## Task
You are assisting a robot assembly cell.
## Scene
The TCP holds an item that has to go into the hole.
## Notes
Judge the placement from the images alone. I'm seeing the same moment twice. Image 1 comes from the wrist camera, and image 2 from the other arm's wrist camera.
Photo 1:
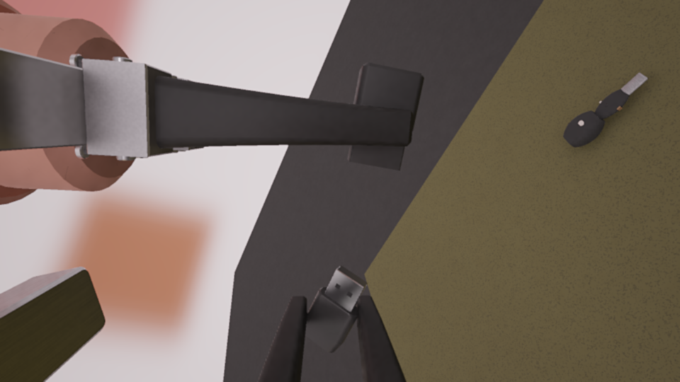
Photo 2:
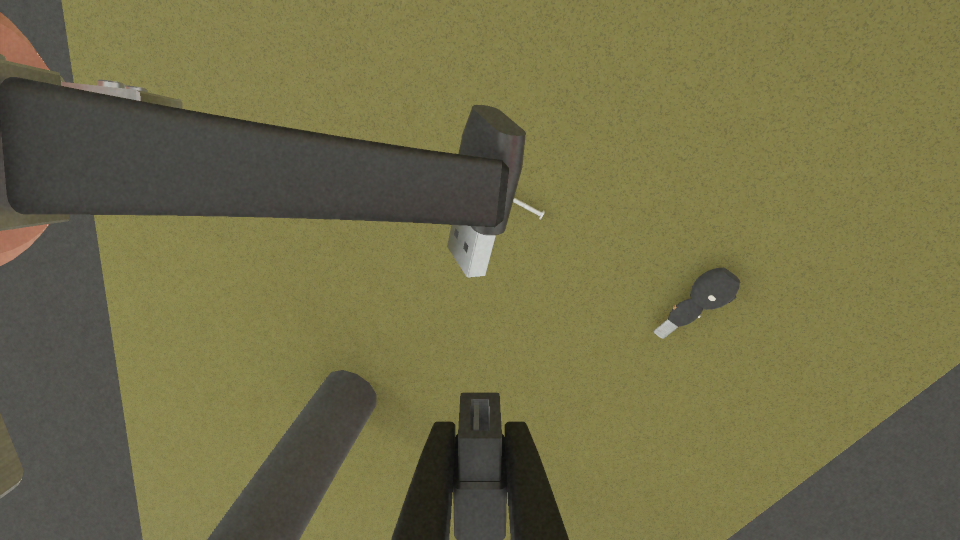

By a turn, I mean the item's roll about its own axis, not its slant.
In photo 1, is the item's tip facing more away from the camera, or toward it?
toward
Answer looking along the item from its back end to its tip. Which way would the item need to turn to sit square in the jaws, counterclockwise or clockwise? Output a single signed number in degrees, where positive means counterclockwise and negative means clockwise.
-28
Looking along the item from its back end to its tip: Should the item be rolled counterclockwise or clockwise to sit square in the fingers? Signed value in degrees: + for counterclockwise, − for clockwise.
-28
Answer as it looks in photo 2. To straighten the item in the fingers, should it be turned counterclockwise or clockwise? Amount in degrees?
28° clockwise
